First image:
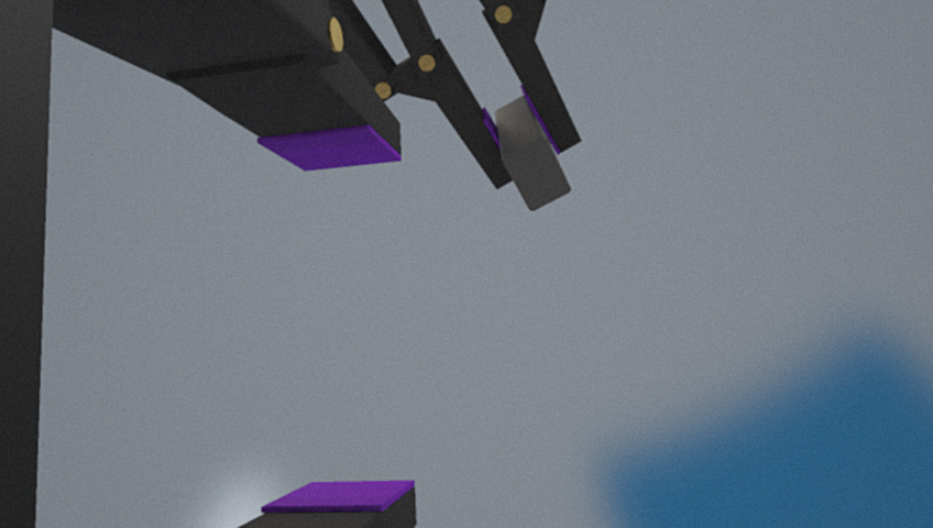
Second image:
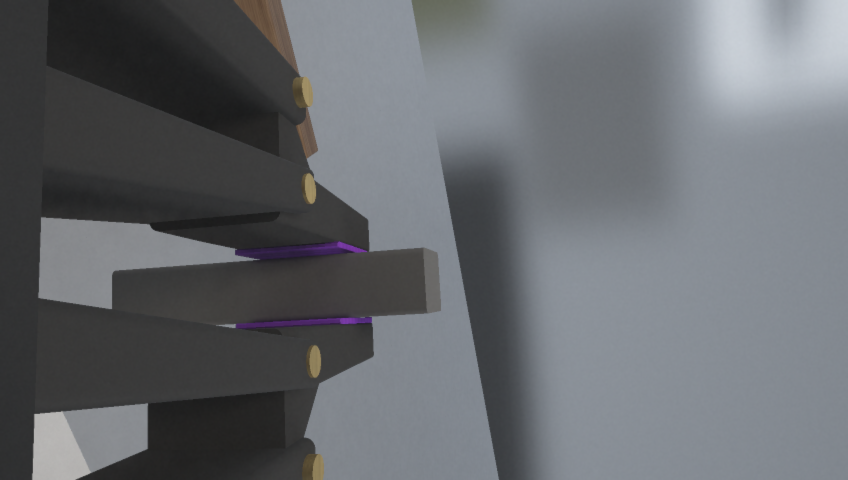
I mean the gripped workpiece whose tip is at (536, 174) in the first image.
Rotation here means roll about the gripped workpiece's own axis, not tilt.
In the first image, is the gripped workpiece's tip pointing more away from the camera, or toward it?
Toward
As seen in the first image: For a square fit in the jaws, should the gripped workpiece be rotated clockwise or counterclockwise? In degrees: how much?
Counterclockwise, 2 degrees
